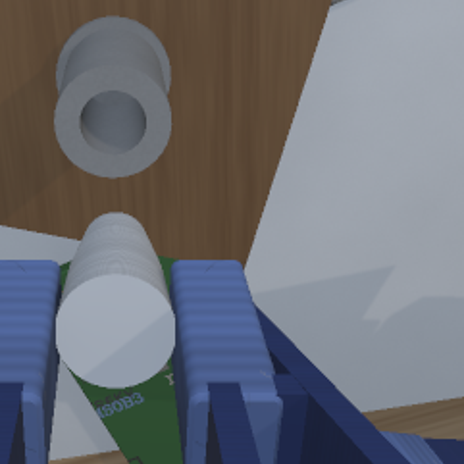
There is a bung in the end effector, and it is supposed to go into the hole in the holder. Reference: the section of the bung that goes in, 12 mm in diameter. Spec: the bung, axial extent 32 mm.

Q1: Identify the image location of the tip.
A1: [115, 243]
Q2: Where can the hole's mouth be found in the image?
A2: [113, 123]
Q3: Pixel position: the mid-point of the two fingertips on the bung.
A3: [115, 299]
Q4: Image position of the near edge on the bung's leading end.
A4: [115, 212]
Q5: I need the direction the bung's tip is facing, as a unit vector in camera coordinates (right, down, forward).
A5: [0.00, -0.26, 0.97]
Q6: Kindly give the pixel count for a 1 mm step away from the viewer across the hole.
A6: 5.1
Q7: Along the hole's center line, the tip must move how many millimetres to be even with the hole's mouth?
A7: 40.5 mm
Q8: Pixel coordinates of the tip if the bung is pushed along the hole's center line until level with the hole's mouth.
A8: [115, 147]
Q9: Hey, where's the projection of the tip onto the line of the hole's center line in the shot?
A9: [112, 212]
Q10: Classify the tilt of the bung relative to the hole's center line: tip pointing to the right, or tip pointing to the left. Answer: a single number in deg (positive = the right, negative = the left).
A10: 0
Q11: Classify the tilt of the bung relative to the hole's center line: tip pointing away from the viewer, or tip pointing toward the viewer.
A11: Away
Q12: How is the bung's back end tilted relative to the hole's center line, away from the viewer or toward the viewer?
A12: Toward
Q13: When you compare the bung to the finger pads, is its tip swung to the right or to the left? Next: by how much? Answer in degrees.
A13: 0°
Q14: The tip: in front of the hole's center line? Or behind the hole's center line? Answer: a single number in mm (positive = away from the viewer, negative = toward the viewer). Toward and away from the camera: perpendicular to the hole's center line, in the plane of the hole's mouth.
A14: 5.0
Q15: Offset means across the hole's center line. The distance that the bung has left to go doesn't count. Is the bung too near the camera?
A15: No
